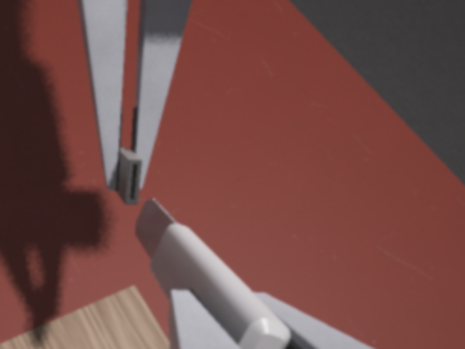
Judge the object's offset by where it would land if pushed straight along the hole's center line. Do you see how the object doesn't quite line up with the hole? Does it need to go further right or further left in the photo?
It needs to go further right.
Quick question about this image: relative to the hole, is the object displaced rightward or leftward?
It's displaced leftward.
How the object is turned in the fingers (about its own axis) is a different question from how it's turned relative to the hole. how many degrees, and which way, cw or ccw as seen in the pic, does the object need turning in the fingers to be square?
19° ccw
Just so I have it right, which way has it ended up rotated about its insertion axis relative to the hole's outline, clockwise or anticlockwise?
Clockwise
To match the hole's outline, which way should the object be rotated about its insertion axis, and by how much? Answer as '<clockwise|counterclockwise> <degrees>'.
counterclockwise 19
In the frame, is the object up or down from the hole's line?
It's down from the line in the frame.
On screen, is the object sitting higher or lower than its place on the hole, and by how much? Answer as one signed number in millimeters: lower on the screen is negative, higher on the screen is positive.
-6.5 mm
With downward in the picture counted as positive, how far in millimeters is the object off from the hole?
+6.5 mm
